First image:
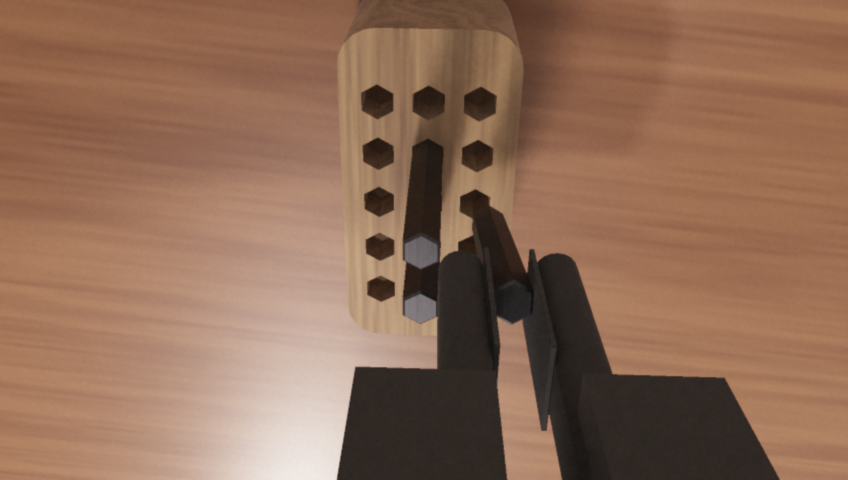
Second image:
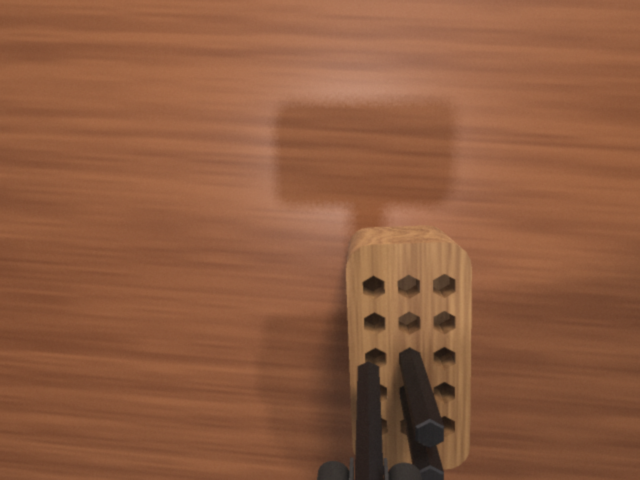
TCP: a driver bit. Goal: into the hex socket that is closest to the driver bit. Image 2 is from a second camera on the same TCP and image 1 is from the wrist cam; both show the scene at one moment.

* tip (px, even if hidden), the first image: [487, 221]
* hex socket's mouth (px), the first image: [474, 204]
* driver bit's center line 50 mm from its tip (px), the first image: [508, 291]
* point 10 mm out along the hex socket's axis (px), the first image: [475, 223]
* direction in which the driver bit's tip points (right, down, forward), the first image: [0.00, -0.28, 0.96]
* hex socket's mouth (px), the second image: [375, 359]
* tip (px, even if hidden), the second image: [368, 370]
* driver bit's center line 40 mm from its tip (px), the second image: [369, 471]
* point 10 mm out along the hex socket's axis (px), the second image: [376, 371]
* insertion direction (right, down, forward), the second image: [0.08, -0.17, 0.98]
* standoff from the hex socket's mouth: 8.6 mm
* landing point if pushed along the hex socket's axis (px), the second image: [367, 359]
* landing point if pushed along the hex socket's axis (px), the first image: [485, 204]
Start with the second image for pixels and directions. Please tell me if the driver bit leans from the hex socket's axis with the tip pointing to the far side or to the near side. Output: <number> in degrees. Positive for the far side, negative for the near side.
-14
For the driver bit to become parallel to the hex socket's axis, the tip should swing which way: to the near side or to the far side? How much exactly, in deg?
far side, 14°
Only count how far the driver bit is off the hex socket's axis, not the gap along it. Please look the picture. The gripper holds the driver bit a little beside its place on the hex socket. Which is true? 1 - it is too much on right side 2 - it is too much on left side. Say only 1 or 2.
2
